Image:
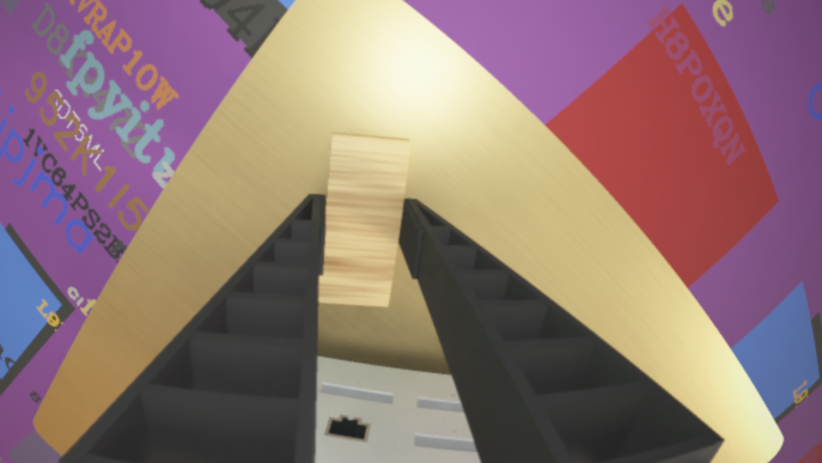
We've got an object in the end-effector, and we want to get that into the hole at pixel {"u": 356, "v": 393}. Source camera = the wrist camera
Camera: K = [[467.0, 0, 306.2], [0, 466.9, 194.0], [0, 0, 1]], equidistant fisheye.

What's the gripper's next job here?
Roll the object 12 degrees clockwise, as seen from its tail end. Move the object 6 mm to the right and 17 mm nearer to the camera. Then slide it straight in.
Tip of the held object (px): (352, 301)
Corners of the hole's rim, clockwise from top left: (323, 383), (392, 394), (391, 403), (320, 391)
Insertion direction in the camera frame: [-0.06, 0.96, 0.28]
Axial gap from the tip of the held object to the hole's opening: 29 mm
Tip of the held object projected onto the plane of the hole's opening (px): (345, 364)
